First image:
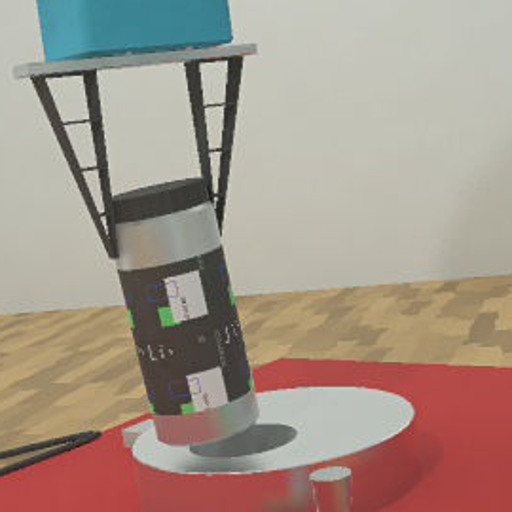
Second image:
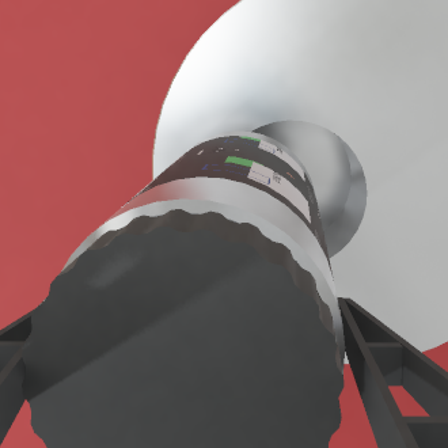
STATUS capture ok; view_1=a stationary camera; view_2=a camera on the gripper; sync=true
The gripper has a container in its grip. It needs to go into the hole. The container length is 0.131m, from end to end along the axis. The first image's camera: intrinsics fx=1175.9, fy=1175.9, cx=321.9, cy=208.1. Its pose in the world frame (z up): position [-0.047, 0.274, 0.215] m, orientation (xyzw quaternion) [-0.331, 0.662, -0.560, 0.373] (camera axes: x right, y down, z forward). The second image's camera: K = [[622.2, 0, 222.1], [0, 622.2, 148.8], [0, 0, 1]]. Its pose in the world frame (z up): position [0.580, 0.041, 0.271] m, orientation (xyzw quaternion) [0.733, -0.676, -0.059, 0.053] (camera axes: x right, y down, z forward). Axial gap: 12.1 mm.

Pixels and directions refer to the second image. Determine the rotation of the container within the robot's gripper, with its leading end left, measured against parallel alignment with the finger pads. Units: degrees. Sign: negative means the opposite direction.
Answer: -5

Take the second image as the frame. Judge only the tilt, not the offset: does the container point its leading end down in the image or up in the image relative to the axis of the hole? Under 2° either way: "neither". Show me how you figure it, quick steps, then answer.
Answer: Leading end at (239, 205)
50 mm back along its center line: (226, 243)
If it were straight, that would be at (241, 247)
The difference has a component of 3.7 px up in the image
At about 3.3 px/mm, that's 3.7 / 3.3 = 1.1 mm
Its rear end leans asin(1.1 / 50) = 1° that way, so its leading end points down in the image
=> neither

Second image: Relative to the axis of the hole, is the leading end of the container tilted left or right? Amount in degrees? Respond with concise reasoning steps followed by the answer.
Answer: Leading end at (239, 205)
50 mm back along its center line: (226, 243)
If it were straight, that would be at (241, 247)
The difference has a component of 15.2 px left
At about 3.43 px/mm, that's 15.2 / 3.43 = 4.4 mm
Its rear end leans asin(4.4 / 50) = 5° that way, so its leading end points right
=> 5° right

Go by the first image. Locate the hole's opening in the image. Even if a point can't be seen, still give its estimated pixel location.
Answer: (243, 439)

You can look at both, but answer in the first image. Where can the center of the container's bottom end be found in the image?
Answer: (209, 428)

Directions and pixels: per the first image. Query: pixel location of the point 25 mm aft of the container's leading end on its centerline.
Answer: (199, 383)

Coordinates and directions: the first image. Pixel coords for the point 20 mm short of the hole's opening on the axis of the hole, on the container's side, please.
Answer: (238, 404)

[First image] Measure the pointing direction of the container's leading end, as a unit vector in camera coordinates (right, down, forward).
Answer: [0.21, 0.97, 0.13]

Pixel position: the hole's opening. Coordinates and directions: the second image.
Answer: (290, 196)

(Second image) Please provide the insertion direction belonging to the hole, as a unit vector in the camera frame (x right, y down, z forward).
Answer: [0.02, -0.16, 0.99]

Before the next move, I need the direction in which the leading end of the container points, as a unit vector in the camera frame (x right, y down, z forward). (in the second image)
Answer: [0.10, -0.13, 0.99]

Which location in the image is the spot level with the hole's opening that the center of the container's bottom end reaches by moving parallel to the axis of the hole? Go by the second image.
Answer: (239, 197)

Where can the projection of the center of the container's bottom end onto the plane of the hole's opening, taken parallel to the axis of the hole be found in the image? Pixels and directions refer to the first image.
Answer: (212, 450)

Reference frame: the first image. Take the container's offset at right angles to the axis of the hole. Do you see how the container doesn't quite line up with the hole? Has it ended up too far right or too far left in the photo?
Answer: It's ended up too far left.
